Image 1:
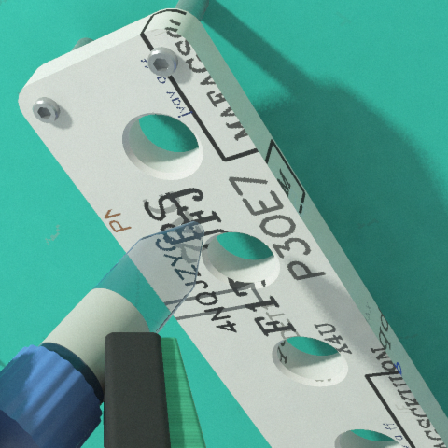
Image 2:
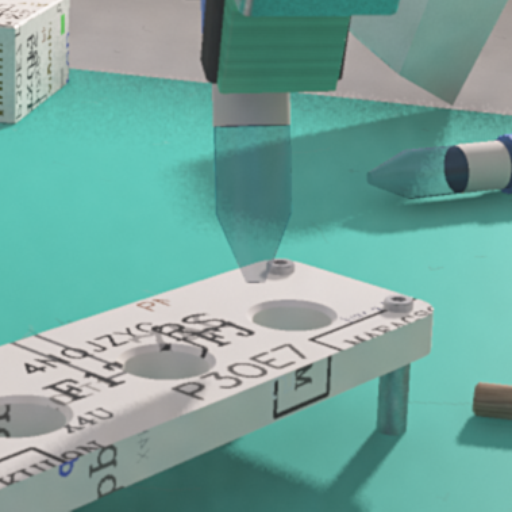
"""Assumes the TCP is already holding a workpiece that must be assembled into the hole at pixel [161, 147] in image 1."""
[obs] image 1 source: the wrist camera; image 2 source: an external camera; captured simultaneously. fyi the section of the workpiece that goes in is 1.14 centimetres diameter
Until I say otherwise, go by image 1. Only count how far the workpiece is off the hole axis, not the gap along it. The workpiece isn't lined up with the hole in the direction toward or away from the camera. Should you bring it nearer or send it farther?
Nearer
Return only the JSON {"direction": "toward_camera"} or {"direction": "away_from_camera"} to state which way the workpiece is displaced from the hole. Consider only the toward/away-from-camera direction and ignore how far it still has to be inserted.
{"direction": "away_from_camera"}
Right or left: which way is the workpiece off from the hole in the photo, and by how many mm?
Right, 10 mm
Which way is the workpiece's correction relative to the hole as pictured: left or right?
Left
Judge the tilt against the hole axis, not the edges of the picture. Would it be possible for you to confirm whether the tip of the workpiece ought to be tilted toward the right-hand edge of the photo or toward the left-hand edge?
It ought to be tilted toward the left-hand edge.
